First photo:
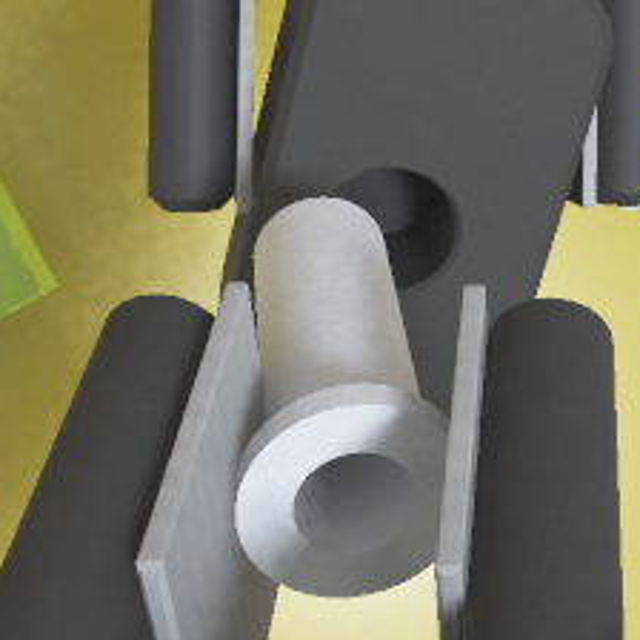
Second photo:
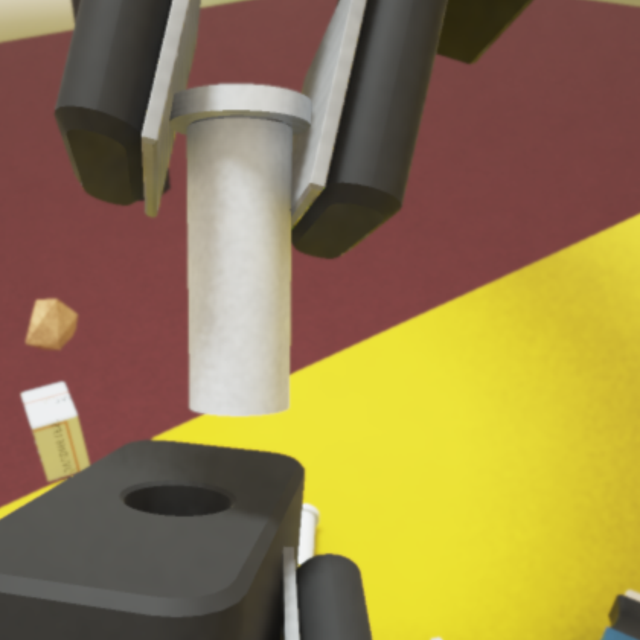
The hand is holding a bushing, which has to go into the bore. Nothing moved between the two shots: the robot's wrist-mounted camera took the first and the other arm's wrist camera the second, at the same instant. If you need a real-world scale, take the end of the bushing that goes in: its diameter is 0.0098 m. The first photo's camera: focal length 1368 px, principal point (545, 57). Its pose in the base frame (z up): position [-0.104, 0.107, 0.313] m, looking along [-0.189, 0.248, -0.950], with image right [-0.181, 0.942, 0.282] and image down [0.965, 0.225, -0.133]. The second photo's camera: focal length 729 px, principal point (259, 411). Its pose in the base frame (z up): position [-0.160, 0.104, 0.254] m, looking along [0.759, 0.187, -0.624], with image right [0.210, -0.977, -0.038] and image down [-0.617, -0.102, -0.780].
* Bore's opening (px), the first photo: (388, 233)
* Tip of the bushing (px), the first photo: (320, 255)
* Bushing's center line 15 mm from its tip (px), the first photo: (336, 369)
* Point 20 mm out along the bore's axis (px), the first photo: (404, 365)
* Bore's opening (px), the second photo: (178, 496)
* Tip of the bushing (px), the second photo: (239, 407)
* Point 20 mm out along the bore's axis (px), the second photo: (187, 307)
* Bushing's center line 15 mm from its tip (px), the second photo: (239, 251)
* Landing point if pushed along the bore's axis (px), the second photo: (233, 511)
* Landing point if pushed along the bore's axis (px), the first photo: (318, 192)
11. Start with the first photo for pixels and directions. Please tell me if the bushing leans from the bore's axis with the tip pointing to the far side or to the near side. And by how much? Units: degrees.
1 degree to the near side
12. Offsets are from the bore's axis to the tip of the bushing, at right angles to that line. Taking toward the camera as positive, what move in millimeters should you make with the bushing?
-4.3 mm
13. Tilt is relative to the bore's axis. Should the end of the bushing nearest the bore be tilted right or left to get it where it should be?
right
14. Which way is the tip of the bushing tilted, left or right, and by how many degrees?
Left, 3 degrees
